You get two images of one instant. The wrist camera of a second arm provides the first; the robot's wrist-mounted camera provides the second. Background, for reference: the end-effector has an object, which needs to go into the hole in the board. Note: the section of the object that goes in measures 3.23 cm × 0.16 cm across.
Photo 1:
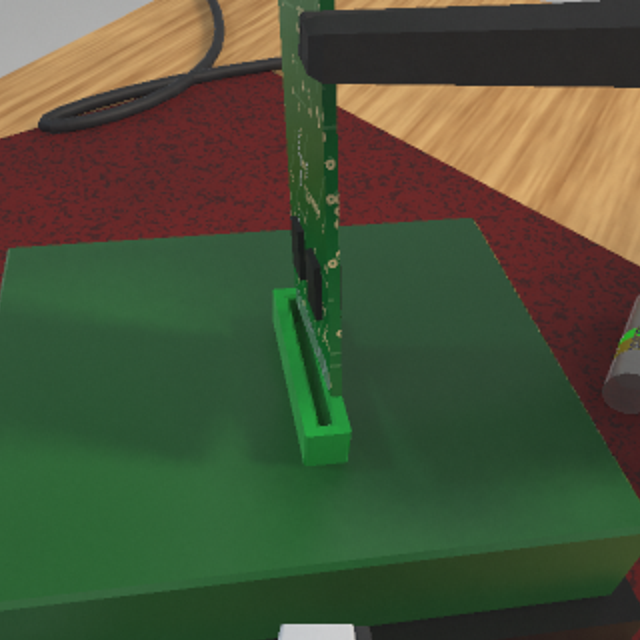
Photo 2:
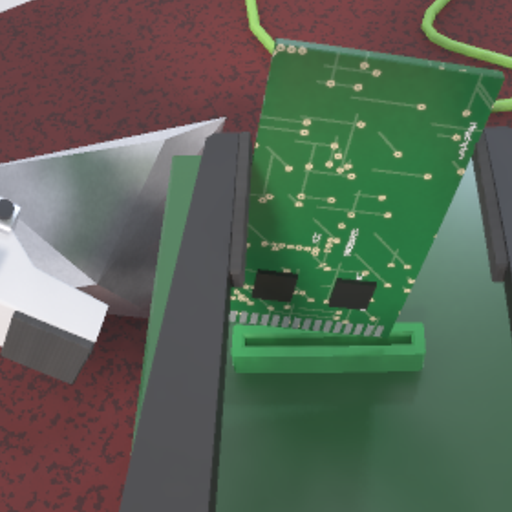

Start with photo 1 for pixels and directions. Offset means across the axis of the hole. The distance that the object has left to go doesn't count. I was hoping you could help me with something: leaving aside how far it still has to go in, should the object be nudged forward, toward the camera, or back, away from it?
back

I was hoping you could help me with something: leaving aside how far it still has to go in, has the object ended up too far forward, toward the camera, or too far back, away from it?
forward

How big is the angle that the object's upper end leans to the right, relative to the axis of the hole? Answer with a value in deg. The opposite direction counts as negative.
-5

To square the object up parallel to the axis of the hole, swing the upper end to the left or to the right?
Right

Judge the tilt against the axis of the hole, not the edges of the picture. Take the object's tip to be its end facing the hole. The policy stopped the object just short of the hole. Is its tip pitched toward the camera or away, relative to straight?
Its tip is pitched toward the camera.

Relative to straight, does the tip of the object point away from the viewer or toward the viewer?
toward

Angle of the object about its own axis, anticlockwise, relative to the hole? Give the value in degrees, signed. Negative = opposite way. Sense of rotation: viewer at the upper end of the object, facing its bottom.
0

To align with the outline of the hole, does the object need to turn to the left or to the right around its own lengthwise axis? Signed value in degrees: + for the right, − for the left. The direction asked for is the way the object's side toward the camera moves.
0

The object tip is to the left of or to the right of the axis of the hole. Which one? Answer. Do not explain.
Right

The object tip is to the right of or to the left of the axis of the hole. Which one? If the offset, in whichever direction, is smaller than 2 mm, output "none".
none
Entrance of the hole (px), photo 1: [308, 354]
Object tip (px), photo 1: [316, 344]
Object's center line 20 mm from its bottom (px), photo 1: [311, 218]
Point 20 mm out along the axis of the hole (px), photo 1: [314, 250]
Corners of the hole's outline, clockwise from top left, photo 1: [288, 296], [299, 295], [333, 422], [319, 423]
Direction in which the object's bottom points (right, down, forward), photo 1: [0.06, 0.77, 0.63]
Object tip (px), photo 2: [305, 327]
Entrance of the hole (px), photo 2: [328, 340]
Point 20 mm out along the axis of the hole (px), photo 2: [328, 284]
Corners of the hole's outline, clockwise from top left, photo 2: [245, 335], [411, 333], [412, 343], [244, 345]
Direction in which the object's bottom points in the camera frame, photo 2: [-0.12, 0.72, 0.68]
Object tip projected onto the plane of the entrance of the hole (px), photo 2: [306, 341]
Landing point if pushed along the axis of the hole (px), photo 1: [314, 371]
